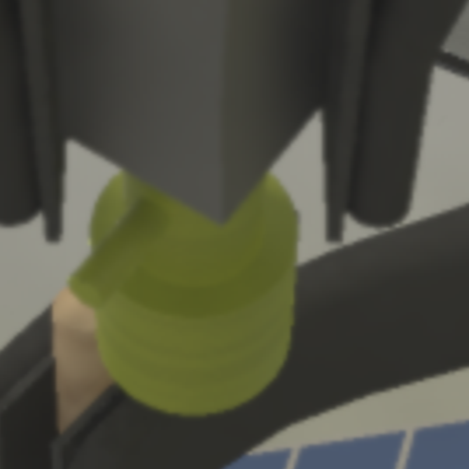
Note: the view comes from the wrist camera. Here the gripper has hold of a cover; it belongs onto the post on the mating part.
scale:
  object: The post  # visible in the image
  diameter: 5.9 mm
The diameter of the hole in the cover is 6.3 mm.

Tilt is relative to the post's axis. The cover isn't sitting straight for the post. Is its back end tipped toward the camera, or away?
Toward
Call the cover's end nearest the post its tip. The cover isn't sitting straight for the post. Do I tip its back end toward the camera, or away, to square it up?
Away
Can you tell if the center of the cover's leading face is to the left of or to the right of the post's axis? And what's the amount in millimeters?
Right, 8.5 mm
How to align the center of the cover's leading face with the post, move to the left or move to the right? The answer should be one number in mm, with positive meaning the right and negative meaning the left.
-8.5
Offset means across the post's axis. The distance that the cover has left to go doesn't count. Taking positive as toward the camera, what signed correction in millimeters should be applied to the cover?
-5.2 mm
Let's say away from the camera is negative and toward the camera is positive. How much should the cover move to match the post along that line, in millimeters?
-5.2 mm
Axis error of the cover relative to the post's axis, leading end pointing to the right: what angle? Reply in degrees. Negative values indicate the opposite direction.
+0.8
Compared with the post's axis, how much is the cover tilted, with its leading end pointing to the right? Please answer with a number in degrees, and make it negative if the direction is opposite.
+0.8
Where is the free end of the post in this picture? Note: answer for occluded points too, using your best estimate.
(88, 305)
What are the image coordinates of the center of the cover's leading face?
(193, 330)
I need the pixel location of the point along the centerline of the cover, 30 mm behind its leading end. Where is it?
(195, 98)
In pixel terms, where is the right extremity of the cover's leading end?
(290, 328)
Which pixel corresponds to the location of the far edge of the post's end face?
(89, 281)
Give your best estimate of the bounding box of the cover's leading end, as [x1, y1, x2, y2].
[96, 250, 289, 416]
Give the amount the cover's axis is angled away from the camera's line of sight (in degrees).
31.3°
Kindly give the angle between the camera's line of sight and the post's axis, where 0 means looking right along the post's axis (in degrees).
46.3°
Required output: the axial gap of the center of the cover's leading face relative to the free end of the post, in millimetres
2.0 mm
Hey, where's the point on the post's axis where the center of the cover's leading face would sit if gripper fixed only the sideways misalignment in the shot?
(87, 287)
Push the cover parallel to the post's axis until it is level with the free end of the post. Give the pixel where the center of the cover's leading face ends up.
(193, 348)
